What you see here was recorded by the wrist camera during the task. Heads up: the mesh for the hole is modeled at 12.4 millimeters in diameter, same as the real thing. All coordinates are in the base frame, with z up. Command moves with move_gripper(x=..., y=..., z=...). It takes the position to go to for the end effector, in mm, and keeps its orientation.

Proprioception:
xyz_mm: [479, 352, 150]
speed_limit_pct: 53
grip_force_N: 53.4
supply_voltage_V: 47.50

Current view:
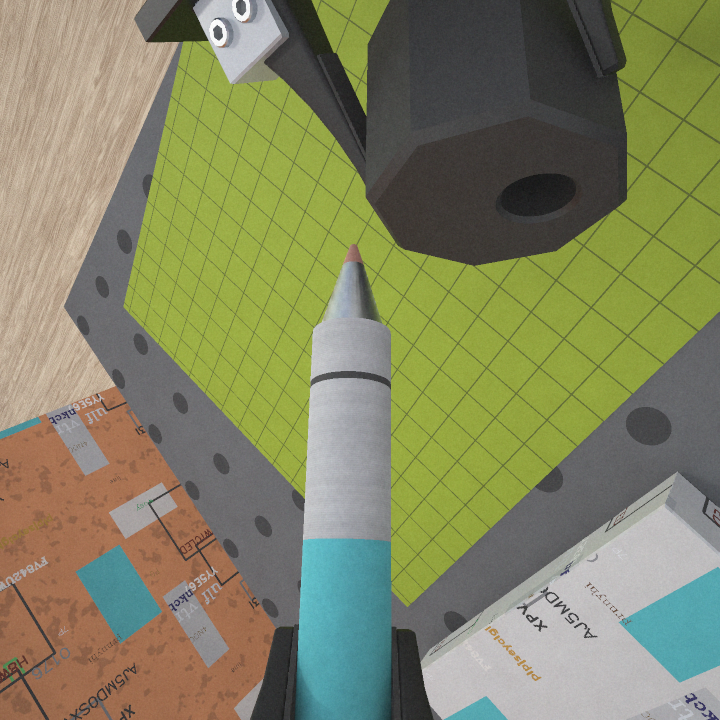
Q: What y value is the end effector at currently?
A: 352 mm
